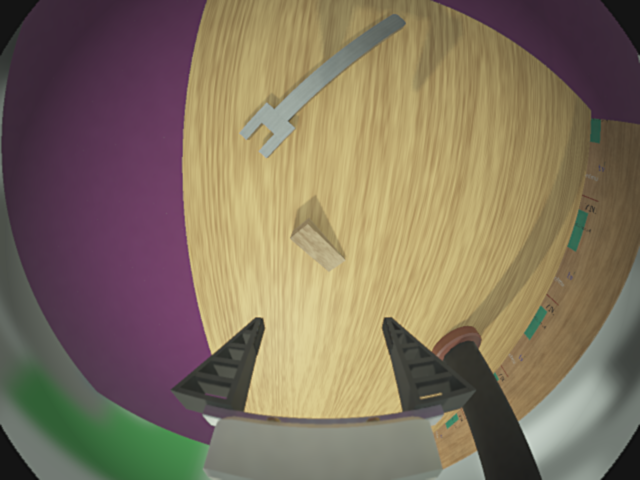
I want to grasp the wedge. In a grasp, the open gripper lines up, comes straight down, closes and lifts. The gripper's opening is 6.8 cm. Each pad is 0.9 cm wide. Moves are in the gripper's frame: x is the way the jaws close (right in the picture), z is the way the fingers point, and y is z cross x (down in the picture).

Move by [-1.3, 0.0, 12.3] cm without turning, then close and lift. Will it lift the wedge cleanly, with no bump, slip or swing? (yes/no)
yes

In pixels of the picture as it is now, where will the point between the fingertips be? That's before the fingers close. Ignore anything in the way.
[310, 240]

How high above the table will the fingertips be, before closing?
0.4 cm
